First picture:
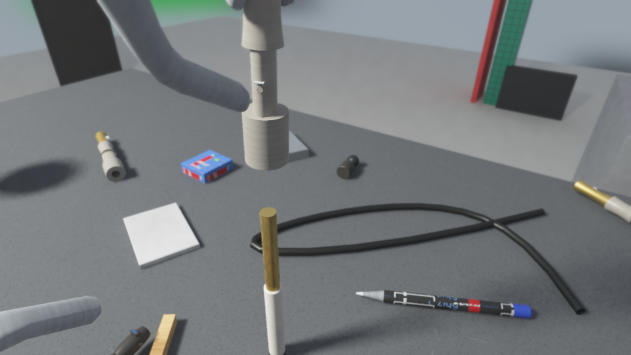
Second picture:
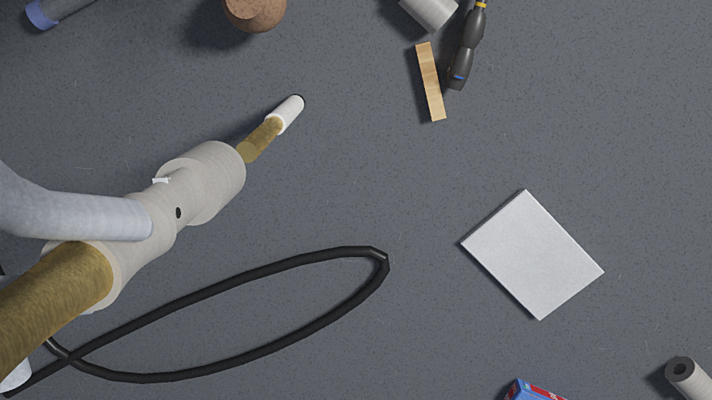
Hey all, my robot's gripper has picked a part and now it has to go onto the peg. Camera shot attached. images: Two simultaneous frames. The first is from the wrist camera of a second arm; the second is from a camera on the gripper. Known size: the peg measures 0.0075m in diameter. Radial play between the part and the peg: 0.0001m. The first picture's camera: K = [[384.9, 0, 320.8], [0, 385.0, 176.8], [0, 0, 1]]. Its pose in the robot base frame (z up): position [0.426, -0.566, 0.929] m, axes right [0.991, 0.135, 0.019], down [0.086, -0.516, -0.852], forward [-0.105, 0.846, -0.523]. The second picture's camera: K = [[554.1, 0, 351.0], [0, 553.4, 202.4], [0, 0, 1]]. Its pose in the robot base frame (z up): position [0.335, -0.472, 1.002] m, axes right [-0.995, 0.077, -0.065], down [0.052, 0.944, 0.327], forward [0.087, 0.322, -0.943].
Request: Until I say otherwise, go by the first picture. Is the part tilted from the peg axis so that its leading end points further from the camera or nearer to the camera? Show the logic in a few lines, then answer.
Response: Leading end at [267, 159]
50 mm back along its center line: [262, 32]
If it were straight, that would be at [259, 31]
The difference has a component of 1.0 px nearer to the camera
At about 0.6 px/mm, that's 1.0 / 0.6 = 1.7 mm
Its rear end leans asin(1.7 / 50) = 2° that way, so its leading end points further from the camera
So: Further
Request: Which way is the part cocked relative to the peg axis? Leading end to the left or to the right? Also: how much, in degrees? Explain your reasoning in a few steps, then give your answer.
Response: Leading end at [267, 159]
50 mm back along its center line: [262, 32]
If it were straight, that would be at [259, 31]
The difference has a component of 3.5 px to the right
At about 2.97 px/mm, that's 3.5 / 2.97 = 1.2 mm
Its rear end leans asin(1.2 / 50) = 1° that way, so its leading end points to the left
So: Left, 1°
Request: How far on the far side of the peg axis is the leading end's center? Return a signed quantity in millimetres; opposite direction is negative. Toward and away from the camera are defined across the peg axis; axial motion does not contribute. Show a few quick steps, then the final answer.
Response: The first picture: leading end at [267, 159], peg at [268, 212]
The second picture: leading end at [216, 170], peg at [246, 152]
Let g be the gap along the axis, d the offset away from the first picture's camera, and s the offset to the right in the first picture
s ≈ 1.1 mm
In the first picture it looks 21.4 mm out along the axis: 0.8 g + 0.59 d = 21.4
In the second picture it looks -2.3 mm across the axis (down is positive): 0.92 d - 0.39 s = -2.3
Solving: g = 28.2 mm, d = -2.0 mm
So: -2.0
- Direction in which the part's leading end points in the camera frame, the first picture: [-0.05, 0.84, 0.55]
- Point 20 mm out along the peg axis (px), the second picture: [230, 168]
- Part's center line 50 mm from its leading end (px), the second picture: [133, 232]
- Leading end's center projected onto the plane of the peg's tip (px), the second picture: [240, 147]
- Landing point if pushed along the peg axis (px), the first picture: [270, 214]
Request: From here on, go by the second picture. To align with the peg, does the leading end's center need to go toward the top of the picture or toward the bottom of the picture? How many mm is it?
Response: Down, 1.5 mm
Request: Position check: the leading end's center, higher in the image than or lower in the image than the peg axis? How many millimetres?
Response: Higher, 1.5 mm
